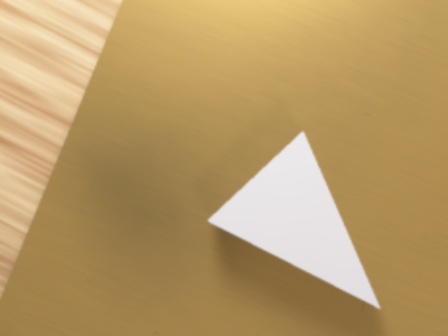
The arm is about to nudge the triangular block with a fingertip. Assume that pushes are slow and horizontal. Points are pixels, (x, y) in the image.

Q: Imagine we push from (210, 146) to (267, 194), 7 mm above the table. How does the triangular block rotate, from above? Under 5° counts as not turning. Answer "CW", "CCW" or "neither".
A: neither
